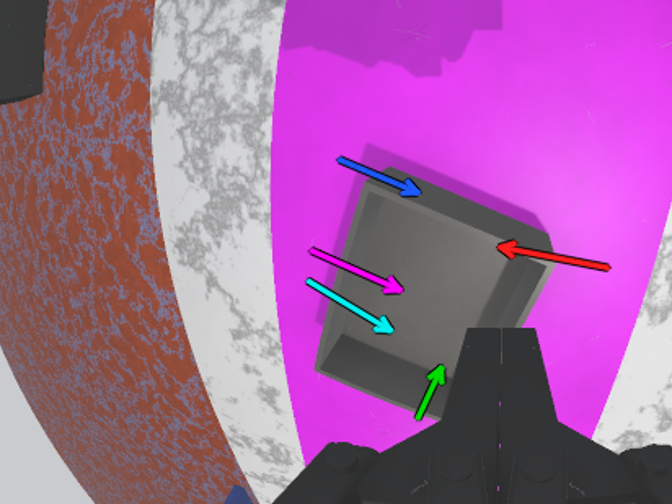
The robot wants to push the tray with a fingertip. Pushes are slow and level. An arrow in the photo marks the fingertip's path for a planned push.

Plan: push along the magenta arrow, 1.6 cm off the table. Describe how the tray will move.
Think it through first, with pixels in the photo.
The push goes from (311, 250) to (399, 289).
In the photo, it goes mostly right.
The center of mass is at (427, 301).
The push's line passes through the center of mass.
Pushing right, through the center of mass, slides it with almost no turn.
Answer: It slides along with almost no turn.
